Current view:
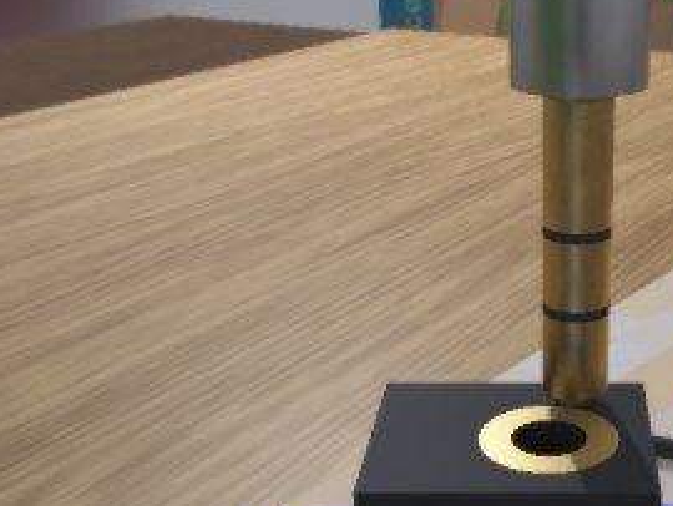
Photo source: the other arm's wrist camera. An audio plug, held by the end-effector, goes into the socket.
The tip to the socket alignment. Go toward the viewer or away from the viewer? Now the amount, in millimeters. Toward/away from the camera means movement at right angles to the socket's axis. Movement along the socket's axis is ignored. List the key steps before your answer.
Tip at [575, 395], socket at [549, 438]
Gap along the axis ≈ 0.7 mm
Pushed straight in, it lands at [574, 401]
Its miss has a component of 37.0 px away from the viewer
Scale that way ≈ 4.85 px/mm
Offset = 37.0 / 4.85 = 7.6 mm
=> toward, 7.6 mm
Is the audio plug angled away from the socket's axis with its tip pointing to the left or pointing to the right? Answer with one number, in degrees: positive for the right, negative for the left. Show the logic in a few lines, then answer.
Tip at [575, 395]
30 mm back along its center line: [579, 84]
If it were straight, that would be at [579, 84]
The difference has a component of 0.0 px to the right
At about 11.54 px/mm, that's 0.0 / 11.54 = 0.0 mm
Its top leans asin(0.0 / 30) = 0° that way
=> 0
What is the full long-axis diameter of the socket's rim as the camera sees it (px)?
77 px
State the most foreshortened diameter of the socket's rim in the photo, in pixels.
37 px
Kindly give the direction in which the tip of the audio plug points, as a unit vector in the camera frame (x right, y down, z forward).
[0.00, 0.91, 0.42]
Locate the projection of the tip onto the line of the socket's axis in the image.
[549, 431]
